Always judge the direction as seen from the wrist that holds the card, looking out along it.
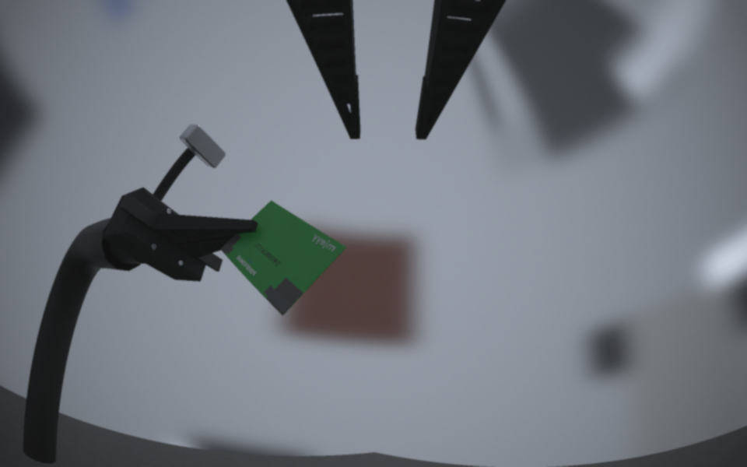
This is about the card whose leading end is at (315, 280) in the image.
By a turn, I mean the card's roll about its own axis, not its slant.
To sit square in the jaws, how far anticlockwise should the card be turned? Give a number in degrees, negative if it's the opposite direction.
-10
